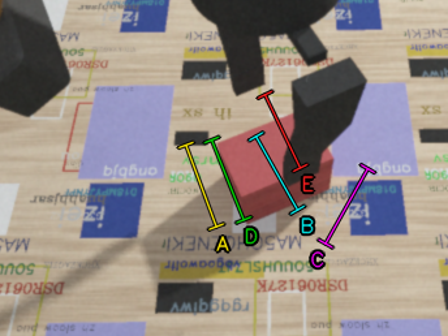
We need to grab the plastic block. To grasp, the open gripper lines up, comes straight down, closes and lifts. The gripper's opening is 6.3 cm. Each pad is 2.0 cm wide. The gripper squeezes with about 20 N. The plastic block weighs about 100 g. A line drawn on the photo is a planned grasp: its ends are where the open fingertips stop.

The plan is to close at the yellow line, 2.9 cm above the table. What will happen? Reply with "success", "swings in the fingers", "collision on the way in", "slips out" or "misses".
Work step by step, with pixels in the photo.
Open fingertips: (185, 145) and (216, 226)
Way in: clear.
Between the pads: nothing. They close 0.8 cm to the side of it.
Answer: misses
